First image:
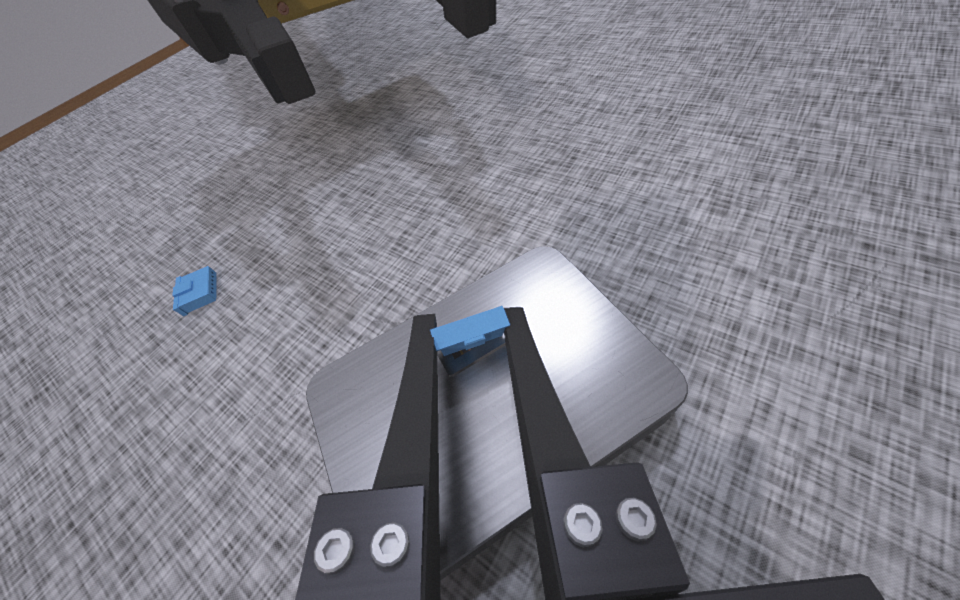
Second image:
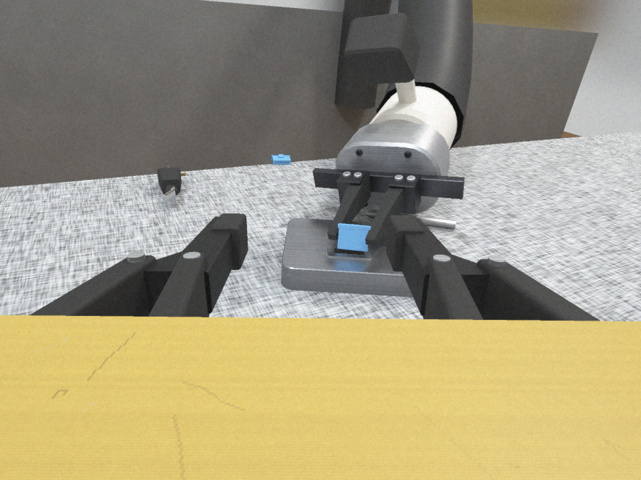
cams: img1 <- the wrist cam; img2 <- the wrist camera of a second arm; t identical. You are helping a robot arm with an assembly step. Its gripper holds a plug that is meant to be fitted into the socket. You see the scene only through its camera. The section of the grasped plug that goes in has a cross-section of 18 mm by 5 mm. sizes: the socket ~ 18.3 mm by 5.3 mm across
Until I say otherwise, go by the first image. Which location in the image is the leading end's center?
(471, 337)
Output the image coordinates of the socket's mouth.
(477, 336)
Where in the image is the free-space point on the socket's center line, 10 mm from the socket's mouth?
(471, 319)
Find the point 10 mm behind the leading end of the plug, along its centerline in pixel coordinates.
(470, 331)
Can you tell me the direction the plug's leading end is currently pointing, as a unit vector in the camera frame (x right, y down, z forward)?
[-0.01, 0.28, 0.96]
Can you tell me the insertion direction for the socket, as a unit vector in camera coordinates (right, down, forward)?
[0.17, 0.55, 0.82]
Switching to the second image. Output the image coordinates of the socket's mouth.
(349, 251)
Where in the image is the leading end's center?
(352, 249)
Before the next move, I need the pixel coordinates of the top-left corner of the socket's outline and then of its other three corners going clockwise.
(334, 248), (363, 250), (364, 254), (334, 253)
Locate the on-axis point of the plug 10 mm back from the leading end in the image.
(354, 233)
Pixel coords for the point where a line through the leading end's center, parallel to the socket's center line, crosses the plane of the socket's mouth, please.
(352, 251)
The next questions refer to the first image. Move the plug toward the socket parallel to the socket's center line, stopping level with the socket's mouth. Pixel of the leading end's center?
(471, 340)
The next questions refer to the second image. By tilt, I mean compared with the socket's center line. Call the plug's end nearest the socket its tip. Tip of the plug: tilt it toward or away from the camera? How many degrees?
Away, 20°
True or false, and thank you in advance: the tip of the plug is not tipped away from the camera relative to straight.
True
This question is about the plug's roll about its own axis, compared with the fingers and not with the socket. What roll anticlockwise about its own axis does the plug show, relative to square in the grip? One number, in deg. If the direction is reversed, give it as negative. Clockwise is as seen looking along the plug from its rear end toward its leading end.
+14
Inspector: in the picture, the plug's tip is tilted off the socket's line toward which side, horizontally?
Right
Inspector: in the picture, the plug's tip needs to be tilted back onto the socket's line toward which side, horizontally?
Left
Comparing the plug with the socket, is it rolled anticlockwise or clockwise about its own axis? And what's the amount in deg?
Clockwise, 12°
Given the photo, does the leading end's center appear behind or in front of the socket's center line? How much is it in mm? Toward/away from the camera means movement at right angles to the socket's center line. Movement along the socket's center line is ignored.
0 mm
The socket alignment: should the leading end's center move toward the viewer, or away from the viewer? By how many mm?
0 mm
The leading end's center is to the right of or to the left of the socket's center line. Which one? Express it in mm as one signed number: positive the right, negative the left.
+2
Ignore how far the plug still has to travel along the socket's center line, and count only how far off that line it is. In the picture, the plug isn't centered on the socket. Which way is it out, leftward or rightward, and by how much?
Rightward, 2 mm
